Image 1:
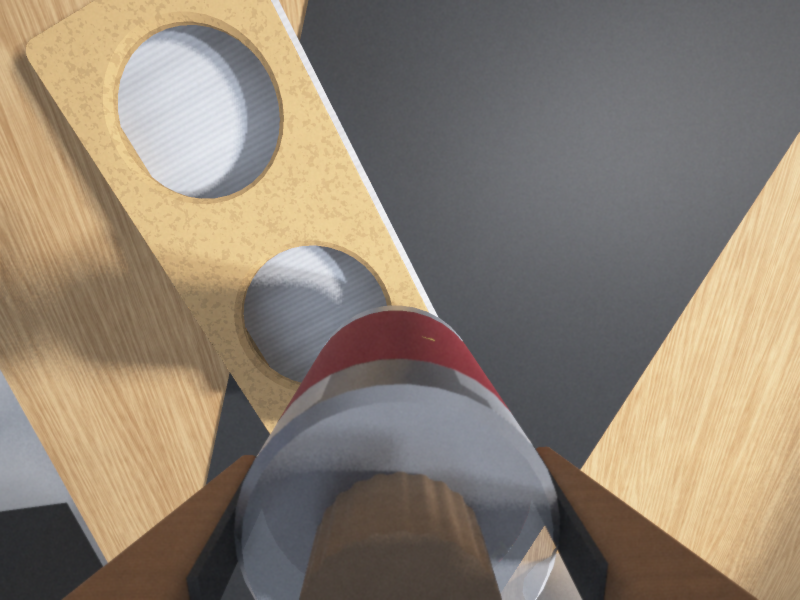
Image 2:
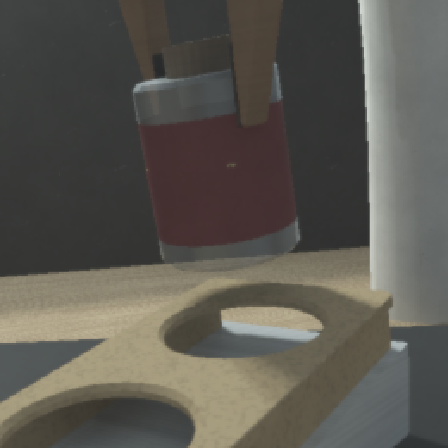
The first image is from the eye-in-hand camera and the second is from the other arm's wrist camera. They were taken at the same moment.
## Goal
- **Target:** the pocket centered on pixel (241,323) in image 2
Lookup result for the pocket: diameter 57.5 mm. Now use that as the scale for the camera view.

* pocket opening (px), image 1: [314, 320]
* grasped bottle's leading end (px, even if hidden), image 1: [395, 381]
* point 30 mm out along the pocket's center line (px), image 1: [294, 345]
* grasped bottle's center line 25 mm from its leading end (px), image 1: [395, 414]
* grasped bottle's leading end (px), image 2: [230, 250]
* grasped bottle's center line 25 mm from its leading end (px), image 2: [221, 190]
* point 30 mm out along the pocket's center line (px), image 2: [231, 244]
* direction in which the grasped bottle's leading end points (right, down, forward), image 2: [0.18, 0.95, 0.25]
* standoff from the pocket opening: 18 mm
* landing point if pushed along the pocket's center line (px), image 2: [235, 292]
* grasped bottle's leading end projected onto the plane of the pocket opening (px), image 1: [394, 362]
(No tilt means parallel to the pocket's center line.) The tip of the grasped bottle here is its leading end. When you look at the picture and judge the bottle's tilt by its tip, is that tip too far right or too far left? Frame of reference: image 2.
The tip is too far right.
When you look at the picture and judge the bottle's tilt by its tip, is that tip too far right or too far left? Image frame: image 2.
The tip is too far right.
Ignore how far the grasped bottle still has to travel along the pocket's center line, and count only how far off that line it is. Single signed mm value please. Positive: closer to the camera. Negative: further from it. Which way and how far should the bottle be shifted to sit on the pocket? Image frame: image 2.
36
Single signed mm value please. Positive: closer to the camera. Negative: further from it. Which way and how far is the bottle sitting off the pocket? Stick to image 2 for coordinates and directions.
-36
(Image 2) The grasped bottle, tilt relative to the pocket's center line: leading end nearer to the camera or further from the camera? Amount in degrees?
1° further
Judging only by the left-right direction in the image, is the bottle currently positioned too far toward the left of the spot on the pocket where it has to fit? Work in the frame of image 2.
Yes
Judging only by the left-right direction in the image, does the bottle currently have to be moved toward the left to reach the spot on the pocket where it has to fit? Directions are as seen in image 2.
No
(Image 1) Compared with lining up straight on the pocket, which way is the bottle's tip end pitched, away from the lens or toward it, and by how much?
Away from the lens, 2°
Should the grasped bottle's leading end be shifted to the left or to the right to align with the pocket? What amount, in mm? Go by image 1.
35 mm left
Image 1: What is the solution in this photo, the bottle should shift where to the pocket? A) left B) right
A
